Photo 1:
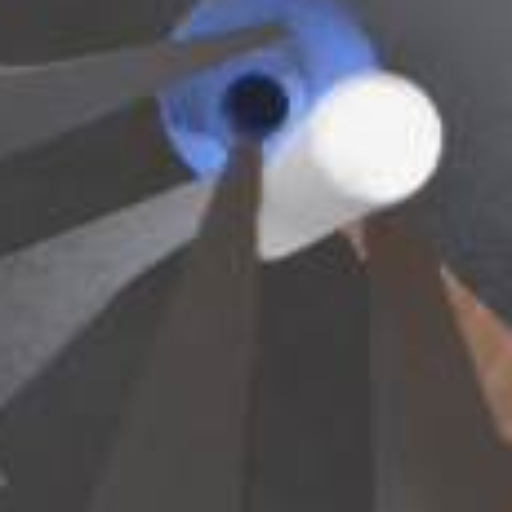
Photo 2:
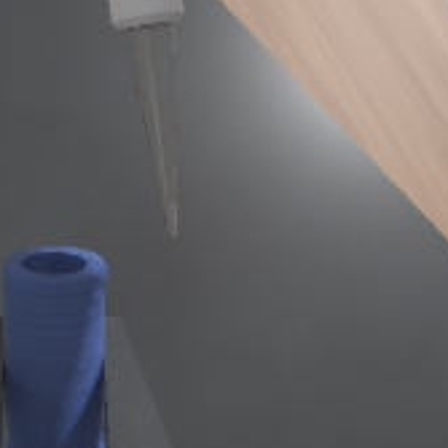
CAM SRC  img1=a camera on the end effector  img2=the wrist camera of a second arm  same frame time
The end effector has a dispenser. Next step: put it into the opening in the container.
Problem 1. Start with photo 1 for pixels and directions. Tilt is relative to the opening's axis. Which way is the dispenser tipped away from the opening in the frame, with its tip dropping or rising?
dropping
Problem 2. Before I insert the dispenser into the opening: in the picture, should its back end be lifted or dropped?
Dropped
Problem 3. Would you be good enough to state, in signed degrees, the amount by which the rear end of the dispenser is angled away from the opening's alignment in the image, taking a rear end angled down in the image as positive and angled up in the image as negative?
-12°
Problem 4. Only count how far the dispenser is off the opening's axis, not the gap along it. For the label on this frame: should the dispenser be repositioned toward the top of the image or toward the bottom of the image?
Top
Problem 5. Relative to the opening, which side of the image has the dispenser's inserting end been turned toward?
Left
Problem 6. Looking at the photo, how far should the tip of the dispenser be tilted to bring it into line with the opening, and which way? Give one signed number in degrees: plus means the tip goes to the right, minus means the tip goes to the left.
8°
